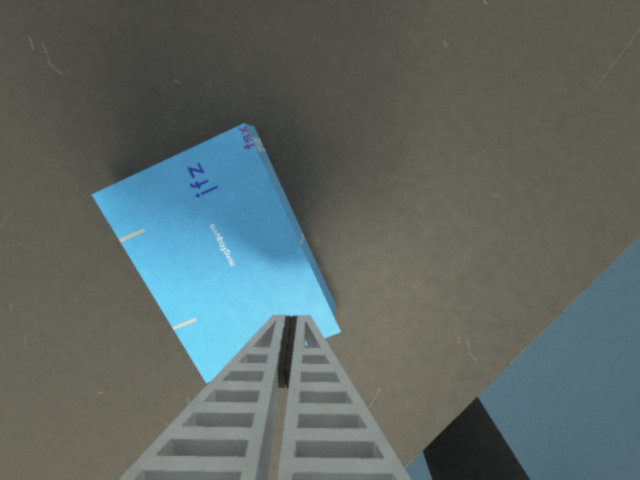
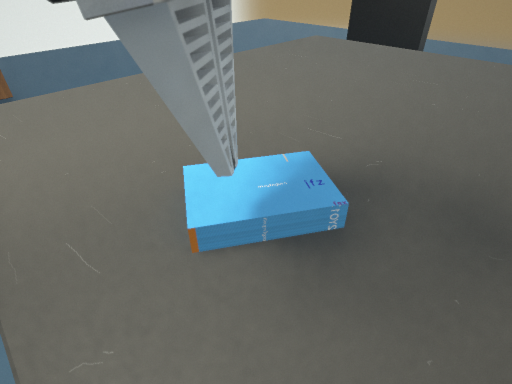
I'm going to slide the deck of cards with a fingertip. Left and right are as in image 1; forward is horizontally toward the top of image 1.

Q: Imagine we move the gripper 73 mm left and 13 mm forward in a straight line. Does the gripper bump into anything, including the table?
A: No
